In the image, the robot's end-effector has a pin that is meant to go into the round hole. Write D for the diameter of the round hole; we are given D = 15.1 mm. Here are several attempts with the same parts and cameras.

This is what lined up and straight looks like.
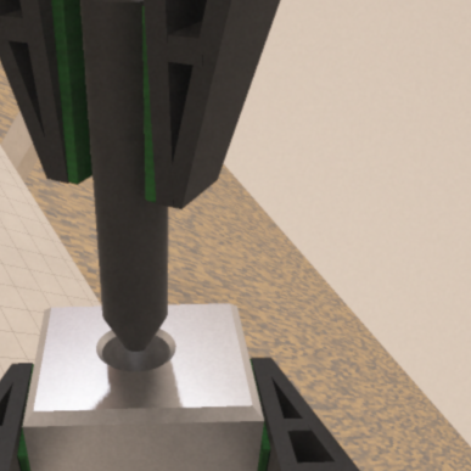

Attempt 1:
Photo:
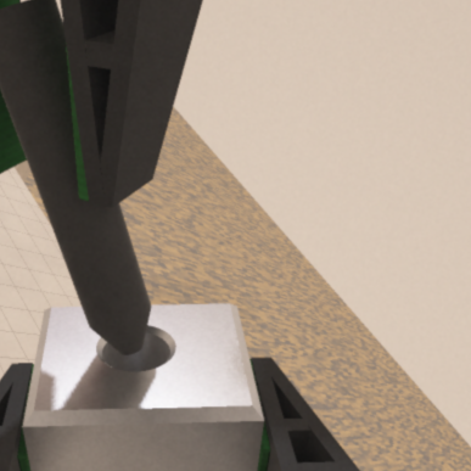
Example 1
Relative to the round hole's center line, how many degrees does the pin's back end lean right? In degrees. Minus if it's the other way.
-15.2
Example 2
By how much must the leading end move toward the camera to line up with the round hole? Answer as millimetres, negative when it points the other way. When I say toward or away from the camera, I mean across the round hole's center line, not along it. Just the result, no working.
-1.9
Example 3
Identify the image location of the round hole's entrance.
[136, 346]
